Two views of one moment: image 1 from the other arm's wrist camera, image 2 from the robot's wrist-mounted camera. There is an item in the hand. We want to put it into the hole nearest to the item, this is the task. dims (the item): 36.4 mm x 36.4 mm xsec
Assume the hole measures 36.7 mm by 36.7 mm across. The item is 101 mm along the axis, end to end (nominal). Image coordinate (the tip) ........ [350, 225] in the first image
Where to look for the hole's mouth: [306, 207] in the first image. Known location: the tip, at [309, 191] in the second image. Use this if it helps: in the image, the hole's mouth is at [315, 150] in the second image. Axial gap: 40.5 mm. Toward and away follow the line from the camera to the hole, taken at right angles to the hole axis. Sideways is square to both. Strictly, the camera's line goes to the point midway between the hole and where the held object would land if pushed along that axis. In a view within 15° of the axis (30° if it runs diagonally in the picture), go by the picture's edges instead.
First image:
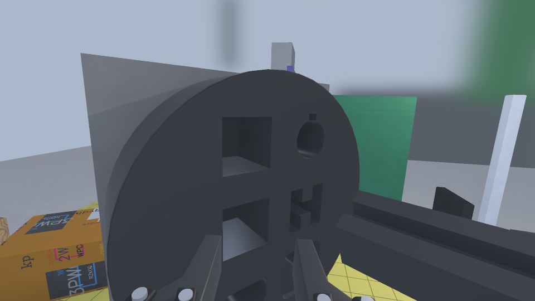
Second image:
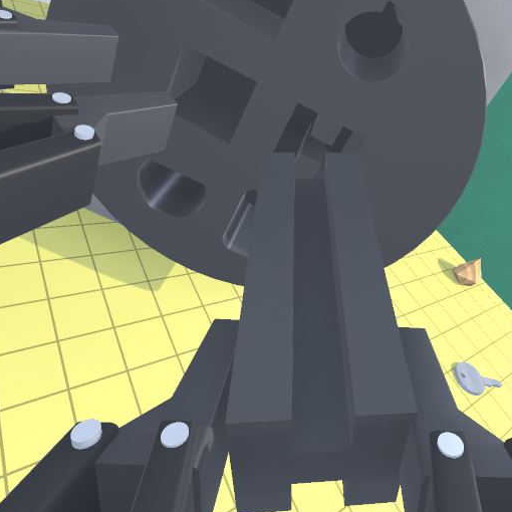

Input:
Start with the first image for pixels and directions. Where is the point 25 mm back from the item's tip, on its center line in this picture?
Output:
[389, 240]
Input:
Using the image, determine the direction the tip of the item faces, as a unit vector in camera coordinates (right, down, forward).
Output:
[-0.73, -0.14, 0.67]
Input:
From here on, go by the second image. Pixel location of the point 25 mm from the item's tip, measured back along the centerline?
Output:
[311, 230]
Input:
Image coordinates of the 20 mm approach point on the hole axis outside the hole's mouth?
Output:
[309, 169]
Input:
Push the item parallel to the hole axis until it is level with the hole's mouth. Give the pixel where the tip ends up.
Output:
[321, 149]
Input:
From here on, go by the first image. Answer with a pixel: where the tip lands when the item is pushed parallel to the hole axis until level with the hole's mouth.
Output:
[308, 204]
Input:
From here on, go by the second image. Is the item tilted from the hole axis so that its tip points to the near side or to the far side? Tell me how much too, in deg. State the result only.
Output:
1.5° to the near side
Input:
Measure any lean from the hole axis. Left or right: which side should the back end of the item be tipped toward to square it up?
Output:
Left
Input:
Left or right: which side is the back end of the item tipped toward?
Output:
Right
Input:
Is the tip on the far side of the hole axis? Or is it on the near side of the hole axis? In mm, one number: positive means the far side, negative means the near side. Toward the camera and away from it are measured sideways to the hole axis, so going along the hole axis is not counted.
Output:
-2
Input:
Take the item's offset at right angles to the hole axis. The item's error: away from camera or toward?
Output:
Toward the camera.
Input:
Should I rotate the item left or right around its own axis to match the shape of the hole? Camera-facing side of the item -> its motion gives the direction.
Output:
right
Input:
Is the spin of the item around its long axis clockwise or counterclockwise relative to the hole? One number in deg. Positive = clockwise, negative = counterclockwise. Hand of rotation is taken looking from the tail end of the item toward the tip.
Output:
-24.4
